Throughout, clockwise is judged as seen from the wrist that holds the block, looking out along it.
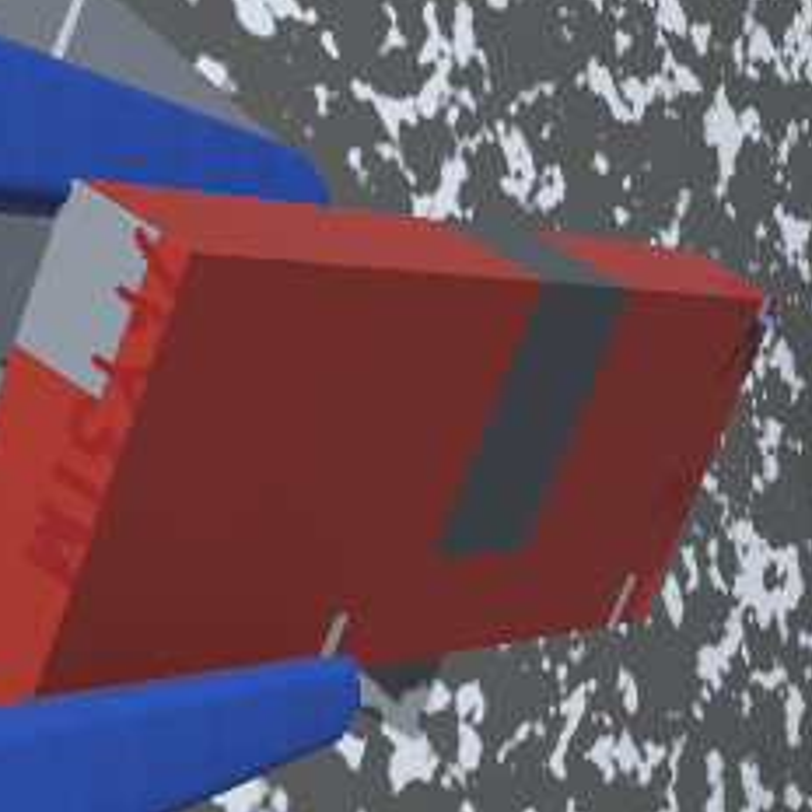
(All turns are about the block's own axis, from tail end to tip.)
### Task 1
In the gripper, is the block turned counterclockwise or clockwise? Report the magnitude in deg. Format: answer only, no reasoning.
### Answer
clockwise, 29.5°
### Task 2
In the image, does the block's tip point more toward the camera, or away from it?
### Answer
away
